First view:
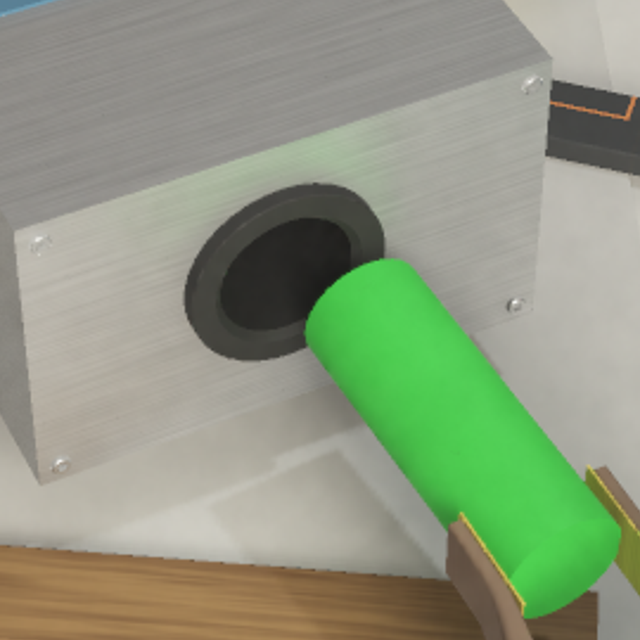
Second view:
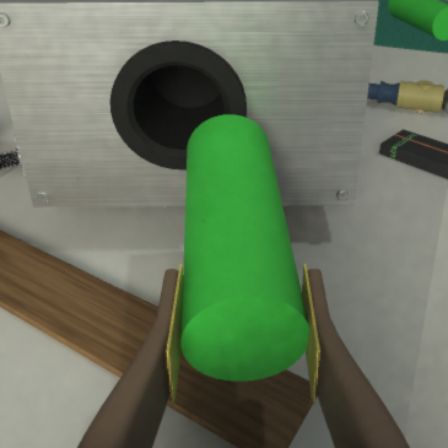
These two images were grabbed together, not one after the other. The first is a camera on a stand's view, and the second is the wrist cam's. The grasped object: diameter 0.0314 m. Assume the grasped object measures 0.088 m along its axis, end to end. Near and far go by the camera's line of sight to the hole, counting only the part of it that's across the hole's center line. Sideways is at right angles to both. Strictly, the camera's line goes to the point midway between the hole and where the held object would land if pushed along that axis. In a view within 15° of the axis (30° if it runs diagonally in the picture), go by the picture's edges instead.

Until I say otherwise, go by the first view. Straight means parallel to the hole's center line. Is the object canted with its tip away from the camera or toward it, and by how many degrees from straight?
Tip toward the camera, 5.3°

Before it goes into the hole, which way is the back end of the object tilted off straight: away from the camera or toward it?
The back end is tilted 5.3° away from the camera.

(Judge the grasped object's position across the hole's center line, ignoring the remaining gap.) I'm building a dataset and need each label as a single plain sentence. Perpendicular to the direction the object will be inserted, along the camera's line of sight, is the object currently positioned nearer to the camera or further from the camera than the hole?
It is positioned further from the camera.

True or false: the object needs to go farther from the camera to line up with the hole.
False

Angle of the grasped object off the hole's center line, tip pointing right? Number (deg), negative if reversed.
-2.0

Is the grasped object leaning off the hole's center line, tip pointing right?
no

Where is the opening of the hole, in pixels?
(290, 280)

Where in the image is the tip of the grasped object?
(361, 308)

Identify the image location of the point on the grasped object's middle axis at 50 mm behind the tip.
(472, 452)

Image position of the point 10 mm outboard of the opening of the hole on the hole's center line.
(308, 307)

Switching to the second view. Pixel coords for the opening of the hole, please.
(178, 111)

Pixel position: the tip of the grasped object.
(228, 151)

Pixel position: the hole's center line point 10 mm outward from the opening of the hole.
(175, 122)

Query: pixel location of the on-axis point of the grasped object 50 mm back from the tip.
(236, 238)

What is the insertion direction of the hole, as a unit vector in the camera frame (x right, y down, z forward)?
[0.00, -0.50, 0.87]

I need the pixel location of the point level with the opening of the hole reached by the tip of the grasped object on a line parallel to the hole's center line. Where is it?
(228, 149)

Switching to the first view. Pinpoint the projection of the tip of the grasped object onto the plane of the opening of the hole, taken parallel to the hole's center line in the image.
(358, 304)
